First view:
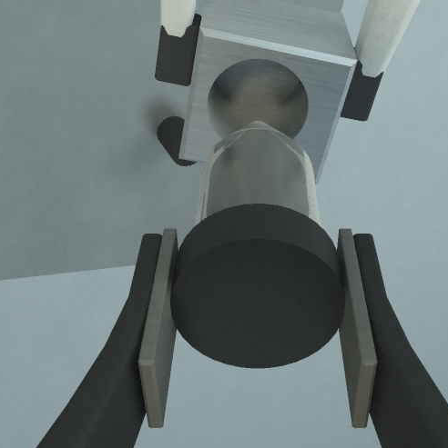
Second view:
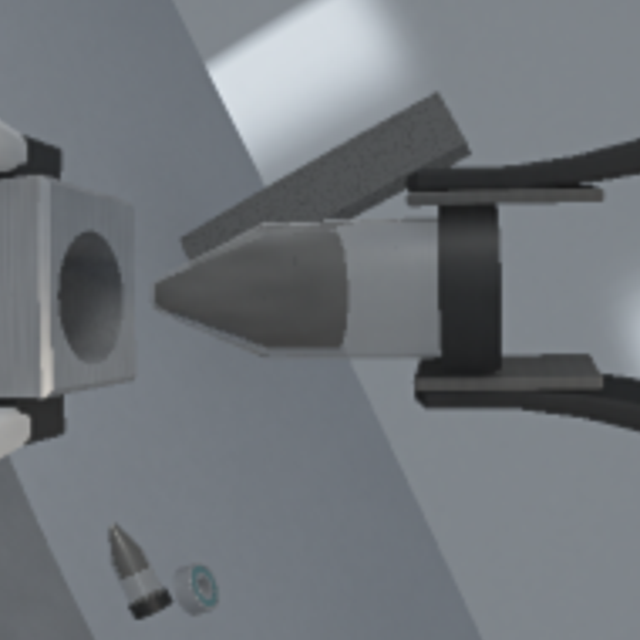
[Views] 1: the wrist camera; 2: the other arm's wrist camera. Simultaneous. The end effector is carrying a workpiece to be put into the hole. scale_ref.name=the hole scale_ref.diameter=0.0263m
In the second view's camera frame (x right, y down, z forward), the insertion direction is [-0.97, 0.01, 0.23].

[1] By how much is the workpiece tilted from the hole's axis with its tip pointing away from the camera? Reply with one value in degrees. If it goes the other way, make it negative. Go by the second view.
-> 0

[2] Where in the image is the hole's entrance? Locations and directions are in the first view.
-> (257, 107)

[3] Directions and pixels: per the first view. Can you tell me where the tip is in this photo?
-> (257, 132)

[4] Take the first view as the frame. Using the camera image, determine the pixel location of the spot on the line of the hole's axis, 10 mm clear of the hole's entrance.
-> (257, 125)

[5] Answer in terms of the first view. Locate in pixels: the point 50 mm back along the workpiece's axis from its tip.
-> (257, 260)

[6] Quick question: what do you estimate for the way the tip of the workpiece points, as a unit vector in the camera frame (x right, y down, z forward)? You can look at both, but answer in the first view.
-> [0.00, -0.60, 0.80]

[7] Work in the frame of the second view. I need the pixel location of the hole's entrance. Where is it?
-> (93, 297)

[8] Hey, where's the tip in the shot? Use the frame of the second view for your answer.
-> (155, 295)

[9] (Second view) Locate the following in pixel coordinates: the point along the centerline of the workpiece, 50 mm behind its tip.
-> (423, 287)

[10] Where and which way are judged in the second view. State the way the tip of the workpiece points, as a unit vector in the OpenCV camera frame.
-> [-0.97, 0.01, 0.23]

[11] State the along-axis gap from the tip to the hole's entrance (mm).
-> 13.7 mm

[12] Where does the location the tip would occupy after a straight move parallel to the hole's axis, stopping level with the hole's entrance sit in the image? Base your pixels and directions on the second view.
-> (93, 297)

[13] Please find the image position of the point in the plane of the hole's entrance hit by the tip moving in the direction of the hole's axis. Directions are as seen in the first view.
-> (257, 107)
